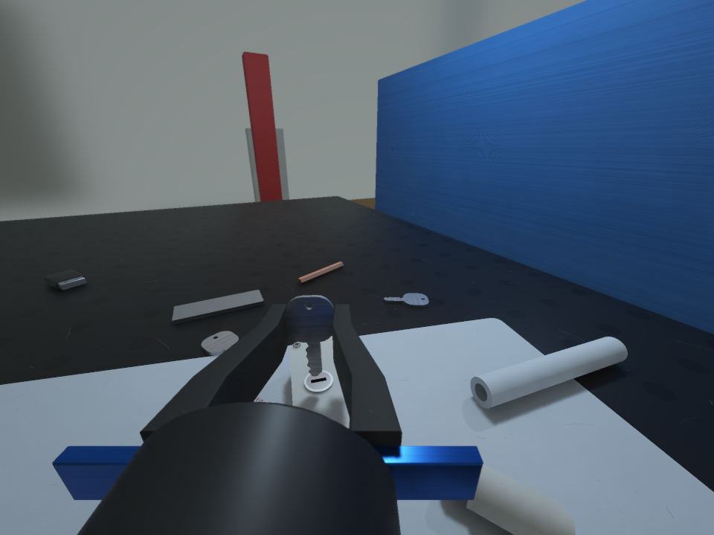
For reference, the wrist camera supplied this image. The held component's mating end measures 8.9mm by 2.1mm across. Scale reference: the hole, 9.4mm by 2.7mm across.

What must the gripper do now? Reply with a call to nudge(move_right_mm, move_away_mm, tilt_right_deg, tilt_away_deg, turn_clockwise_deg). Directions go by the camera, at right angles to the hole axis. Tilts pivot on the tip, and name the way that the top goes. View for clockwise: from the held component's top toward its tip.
nudge(1.9, 5.3, 1, -10, -14)
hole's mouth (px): [318, 380]
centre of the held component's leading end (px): [315, 375]
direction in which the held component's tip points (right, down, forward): [0.04, 0.97, 0.22]
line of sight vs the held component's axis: 57°
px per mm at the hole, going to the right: 1.6
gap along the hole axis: 9 mm
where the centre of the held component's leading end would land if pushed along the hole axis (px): [316, 387]
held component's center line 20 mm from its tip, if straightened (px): [313, 347]
